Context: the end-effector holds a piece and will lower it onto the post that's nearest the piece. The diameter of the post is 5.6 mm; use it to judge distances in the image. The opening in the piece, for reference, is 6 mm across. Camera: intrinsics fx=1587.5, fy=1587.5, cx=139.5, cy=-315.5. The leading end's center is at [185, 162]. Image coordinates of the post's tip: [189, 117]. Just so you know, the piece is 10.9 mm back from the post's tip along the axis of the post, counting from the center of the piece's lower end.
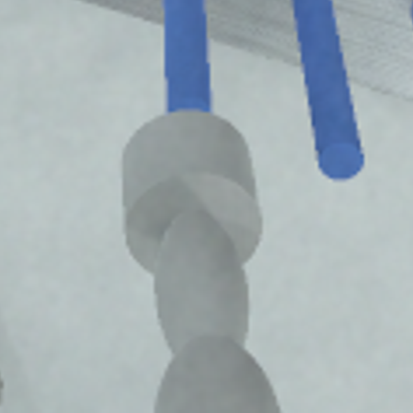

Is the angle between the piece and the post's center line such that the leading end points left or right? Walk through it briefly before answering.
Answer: Leading end at [185, 162]
30 mm back along its center line: [210, 365]
If it were straight, that would be at [194, 366]
The difference has a component of 16.2 px right
At about 10.51 px/mm, that's 16.2 / 10.51 = 1.5 mm
Its back end leans asin(1.5 / 30) = 3° that way, so its leading end points left
Final answer: left
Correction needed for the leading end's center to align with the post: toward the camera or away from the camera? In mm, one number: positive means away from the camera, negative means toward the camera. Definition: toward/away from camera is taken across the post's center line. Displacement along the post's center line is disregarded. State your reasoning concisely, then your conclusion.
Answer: Leading end at [185, 162], post at [189, 117]
Gap along the axis ≈ 10.9 mm
Pushed straight on, it lands at [183, 103]
Its miss has a component of 13.4 px toward the camera
Scale that way ≈ 6.98 px/mm
Offset = 13.4 / 6.98 = 1.9 mm
Final answer: 1.9
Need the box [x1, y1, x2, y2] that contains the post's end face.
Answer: [166, 97, 212, 136]
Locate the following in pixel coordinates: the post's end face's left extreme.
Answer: [166, 117]
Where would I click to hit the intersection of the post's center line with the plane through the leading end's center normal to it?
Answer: [192, 176]
